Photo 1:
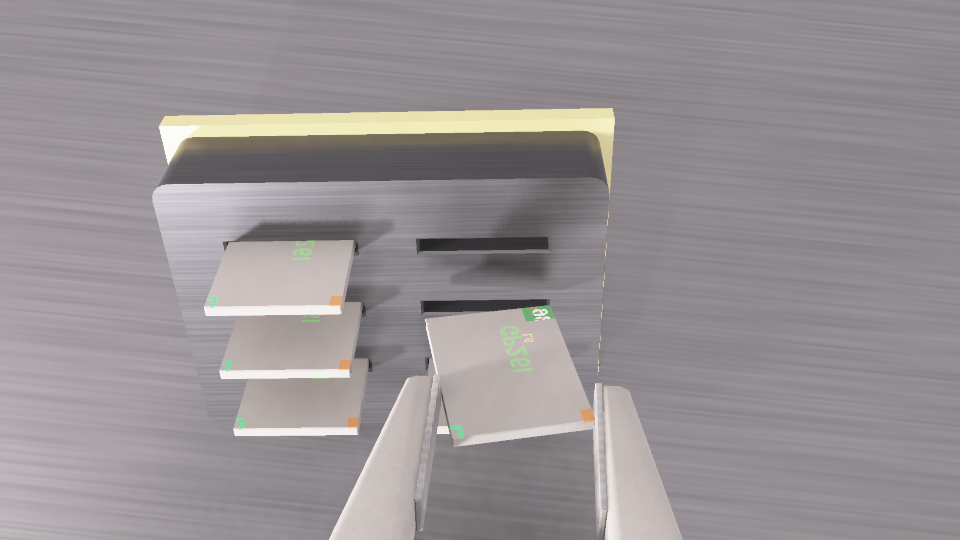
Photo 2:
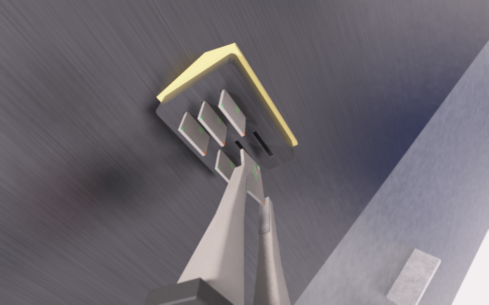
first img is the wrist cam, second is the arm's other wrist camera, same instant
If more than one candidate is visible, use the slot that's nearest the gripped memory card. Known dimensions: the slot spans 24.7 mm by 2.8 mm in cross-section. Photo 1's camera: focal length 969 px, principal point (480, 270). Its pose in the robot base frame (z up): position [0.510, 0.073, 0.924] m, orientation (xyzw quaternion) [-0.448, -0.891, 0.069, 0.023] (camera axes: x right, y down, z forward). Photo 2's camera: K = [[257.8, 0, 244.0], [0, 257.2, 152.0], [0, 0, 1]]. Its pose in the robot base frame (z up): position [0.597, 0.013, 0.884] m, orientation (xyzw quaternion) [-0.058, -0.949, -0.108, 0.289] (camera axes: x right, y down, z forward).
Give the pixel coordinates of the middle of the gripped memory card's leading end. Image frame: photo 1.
(488, 315)

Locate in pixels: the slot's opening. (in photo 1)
(485, 307)

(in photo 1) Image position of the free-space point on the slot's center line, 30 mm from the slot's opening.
(484, 413)

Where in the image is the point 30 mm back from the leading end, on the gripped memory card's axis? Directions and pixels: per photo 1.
(522, 425)

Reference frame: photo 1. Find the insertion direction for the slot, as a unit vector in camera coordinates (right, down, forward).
[0.01, -0.59, 0.81]

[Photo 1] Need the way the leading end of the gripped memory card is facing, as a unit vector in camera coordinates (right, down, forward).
[-0.18, -0.57, 0.80]

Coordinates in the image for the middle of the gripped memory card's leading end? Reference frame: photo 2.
(250, 158)

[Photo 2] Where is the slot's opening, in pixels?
(245, 153)

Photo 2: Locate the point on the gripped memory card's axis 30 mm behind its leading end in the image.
(254, 194)

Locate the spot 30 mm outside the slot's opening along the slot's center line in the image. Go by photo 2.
(243, 182)

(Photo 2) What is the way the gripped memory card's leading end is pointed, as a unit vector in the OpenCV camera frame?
[-0.07, -0.74, 0.67]

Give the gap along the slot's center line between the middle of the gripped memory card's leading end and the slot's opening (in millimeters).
7.7 mm

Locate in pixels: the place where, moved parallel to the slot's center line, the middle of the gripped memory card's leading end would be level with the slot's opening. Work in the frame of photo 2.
(250, 151)

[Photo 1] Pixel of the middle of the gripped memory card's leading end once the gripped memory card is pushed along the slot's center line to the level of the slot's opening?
(488, 291)

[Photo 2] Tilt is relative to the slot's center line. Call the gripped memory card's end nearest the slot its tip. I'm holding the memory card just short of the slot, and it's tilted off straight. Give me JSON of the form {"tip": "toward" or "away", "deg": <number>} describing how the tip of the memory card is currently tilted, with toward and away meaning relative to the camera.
{"tip": "toward", "deg": 9}

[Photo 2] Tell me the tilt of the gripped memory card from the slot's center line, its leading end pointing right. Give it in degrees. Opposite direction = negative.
-6

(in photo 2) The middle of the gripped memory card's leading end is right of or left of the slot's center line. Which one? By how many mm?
Right, 3.7 mm

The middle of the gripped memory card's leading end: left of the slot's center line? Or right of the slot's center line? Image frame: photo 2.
Right

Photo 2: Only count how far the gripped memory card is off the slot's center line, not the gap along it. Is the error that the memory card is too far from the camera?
No

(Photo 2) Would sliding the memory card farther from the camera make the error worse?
No
